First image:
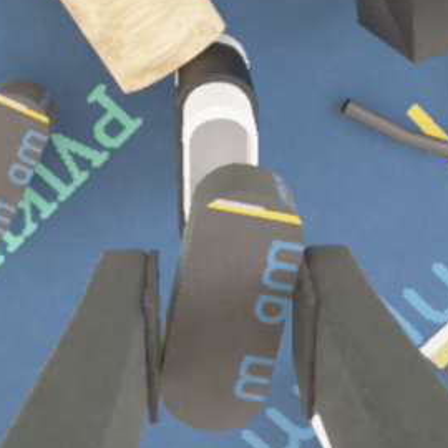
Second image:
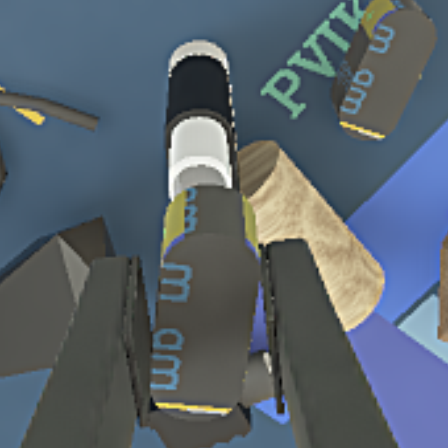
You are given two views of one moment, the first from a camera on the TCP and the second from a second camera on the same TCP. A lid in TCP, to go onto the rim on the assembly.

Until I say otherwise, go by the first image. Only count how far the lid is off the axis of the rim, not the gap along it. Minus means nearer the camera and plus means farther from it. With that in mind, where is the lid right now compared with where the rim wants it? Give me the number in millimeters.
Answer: +6.1 mm
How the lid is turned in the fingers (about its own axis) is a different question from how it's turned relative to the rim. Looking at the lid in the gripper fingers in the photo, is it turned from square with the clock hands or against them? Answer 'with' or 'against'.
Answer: with
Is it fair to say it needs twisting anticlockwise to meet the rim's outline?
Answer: Yes
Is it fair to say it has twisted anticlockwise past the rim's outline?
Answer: No
